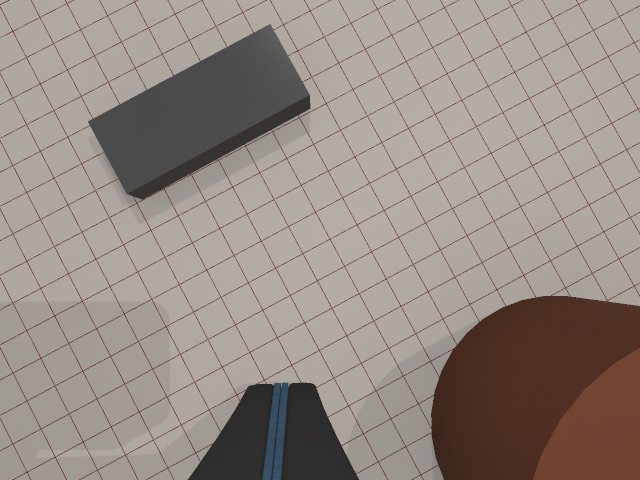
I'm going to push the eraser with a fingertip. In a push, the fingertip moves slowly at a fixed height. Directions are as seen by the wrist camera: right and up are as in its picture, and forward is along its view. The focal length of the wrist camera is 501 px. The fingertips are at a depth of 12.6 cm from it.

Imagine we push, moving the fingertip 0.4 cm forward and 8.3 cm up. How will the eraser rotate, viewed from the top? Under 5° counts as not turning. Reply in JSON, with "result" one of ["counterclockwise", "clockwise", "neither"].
{"result": "counterclockwise"}
